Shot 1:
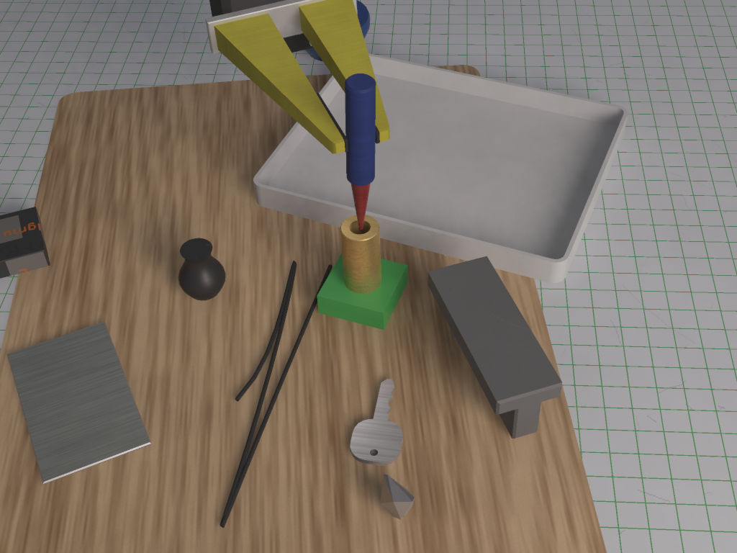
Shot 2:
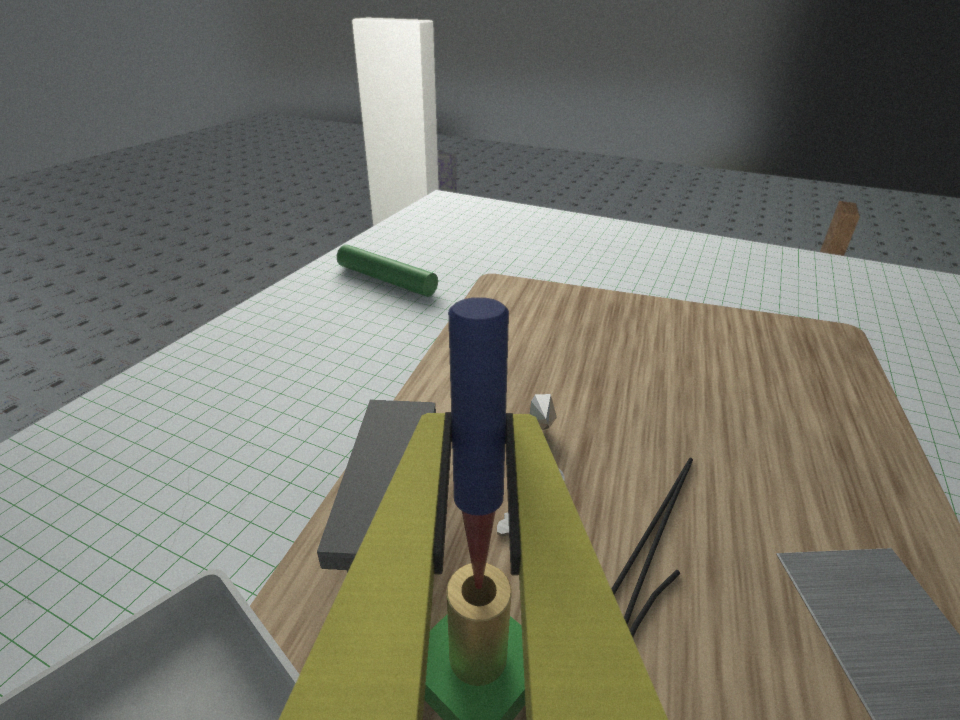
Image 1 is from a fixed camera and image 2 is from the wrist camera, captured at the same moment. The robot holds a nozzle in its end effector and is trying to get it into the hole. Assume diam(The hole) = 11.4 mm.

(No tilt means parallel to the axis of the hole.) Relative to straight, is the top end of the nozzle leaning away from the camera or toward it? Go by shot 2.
It leans 4.8 degrees away from the camera.
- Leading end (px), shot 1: [360, 228]
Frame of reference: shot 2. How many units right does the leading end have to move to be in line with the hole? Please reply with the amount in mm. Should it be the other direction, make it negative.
0
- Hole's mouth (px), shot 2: [479, 589]
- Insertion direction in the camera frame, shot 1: [0.03, 0.71, 0.71]
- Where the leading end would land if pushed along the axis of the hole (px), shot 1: [360, 228]
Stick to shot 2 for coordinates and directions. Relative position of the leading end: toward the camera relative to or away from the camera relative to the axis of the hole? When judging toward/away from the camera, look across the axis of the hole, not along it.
Away
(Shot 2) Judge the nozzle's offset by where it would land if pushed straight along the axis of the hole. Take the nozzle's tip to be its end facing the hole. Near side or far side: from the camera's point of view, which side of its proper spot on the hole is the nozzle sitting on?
Far side
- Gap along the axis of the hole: 0 mm
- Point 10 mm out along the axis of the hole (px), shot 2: [479, 570]
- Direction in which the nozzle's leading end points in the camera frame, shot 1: [-0.01, 0.65, 0.76]
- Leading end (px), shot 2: [478, 586]
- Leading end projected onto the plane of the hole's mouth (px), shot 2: [478, 586]
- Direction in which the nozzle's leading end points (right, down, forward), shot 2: [0.00, 0.87, 0.50]
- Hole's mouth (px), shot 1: [359, 227]
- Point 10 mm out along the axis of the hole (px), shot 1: [359, 213]
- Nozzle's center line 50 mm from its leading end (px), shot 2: [478, 466]
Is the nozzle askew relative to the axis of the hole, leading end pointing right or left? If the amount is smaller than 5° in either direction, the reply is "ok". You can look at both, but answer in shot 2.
ok
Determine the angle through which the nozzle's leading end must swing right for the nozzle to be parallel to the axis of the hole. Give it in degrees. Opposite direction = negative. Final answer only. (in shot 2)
-0.5
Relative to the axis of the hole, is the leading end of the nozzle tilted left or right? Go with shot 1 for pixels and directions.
Left
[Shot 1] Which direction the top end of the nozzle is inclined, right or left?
It is inclined to the right.
